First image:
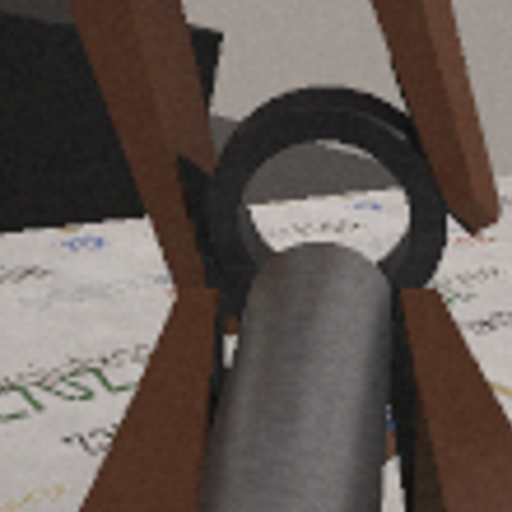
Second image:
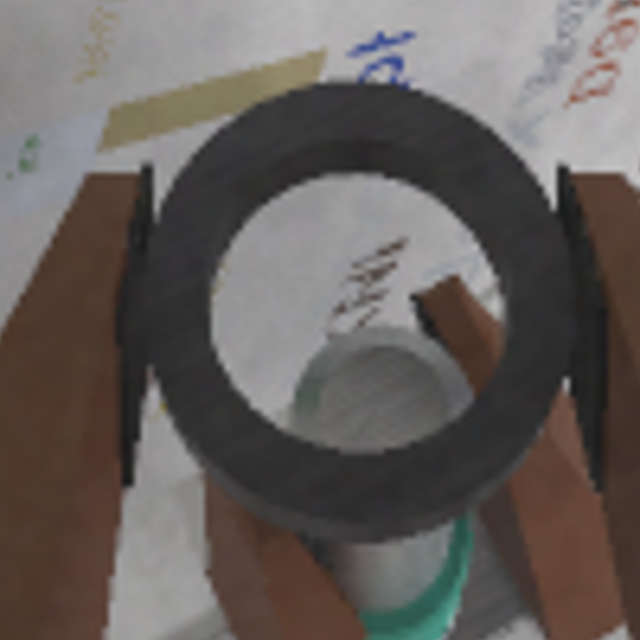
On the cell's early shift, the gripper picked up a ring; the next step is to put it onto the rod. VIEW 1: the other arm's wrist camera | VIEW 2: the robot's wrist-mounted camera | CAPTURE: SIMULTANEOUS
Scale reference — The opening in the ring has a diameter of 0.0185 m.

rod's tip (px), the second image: (384, 413)

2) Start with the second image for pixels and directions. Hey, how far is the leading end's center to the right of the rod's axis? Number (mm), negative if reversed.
-2.2
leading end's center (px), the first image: (324, 222)
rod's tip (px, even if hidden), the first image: (323, 299)
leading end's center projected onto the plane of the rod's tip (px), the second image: (353, 399)
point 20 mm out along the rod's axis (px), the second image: (391, 338)
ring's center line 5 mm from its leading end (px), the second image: (357, 296)

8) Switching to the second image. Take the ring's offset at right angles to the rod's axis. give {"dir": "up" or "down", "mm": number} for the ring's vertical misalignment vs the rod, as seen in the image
{"dir": "up", "mm": 1.0}

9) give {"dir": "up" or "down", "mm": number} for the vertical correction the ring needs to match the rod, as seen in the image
{"dir": "down", "mm": 1.0}
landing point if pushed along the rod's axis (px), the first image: (306, 317)
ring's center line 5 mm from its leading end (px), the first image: (328, 203)
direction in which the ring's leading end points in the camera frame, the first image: [-0.11, 0.21, -0.97]
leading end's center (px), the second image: (356, 318)
